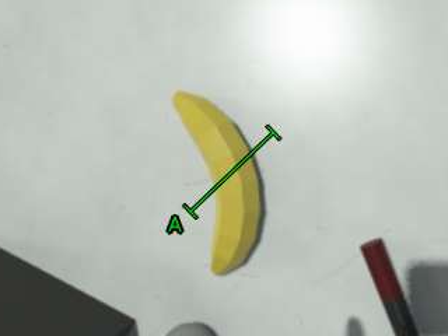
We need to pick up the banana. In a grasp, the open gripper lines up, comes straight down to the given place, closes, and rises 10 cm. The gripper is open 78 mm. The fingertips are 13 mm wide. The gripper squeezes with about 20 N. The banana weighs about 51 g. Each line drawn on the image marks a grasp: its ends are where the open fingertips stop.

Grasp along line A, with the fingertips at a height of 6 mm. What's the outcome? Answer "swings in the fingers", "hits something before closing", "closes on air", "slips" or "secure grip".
secure grip
